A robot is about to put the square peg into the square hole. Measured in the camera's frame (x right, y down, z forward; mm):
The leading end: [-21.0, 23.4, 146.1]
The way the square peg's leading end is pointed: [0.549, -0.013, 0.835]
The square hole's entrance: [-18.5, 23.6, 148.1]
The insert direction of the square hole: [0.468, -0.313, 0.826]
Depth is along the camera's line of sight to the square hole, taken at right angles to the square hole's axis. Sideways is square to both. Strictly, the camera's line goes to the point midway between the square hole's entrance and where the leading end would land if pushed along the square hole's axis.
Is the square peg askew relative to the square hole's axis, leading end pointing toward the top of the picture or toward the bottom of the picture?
down
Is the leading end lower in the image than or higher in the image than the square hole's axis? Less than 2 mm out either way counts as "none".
none
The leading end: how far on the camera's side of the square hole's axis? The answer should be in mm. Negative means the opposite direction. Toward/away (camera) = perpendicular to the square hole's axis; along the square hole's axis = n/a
0
